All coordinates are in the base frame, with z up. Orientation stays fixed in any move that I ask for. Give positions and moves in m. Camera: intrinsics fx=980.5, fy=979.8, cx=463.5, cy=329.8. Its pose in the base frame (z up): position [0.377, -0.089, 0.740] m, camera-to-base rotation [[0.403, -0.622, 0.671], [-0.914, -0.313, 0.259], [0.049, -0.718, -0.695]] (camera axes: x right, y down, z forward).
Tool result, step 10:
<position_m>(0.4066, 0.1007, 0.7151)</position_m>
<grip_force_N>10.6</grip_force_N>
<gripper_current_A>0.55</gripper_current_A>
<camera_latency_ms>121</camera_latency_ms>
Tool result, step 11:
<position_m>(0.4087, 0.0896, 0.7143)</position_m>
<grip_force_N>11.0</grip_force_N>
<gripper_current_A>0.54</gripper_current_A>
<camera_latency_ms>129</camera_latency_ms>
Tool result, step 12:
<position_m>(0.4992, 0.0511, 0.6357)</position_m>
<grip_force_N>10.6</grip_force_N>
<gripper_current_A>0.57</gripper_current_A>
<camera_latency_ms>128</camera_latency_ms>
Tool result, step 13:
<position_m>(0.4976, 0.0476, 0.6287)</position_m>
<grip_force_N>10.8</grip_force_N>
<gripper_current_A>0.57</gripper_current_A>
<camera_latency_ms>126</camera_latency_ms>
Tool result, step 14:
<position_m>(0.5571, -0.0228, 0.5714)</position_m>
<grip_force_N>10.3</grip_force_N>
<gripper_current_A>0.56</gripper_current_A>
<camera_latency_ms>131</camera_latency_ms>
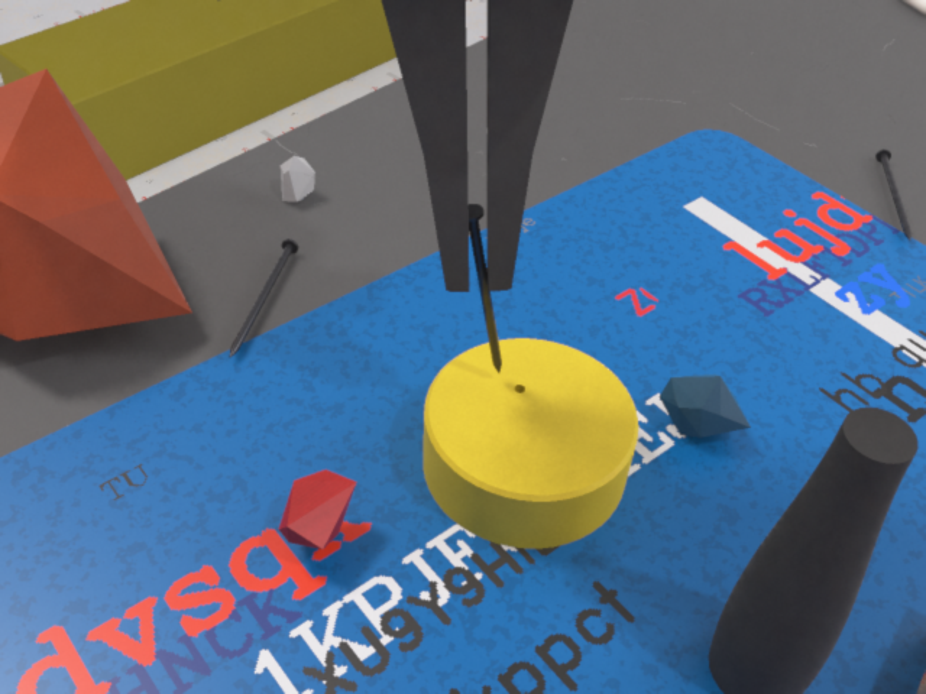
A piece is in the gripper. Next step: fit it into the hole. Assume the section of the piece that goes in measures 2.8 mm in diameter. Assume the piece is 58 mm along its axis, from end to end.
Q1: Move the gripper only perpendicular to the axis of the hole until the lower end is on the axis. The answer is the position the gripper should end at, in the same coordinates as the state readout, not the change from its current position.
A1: (0.5569, -0.0295, 0.5714)
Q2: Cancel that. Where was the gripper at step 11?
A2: (0.4087, 0.0896, 0.7143)
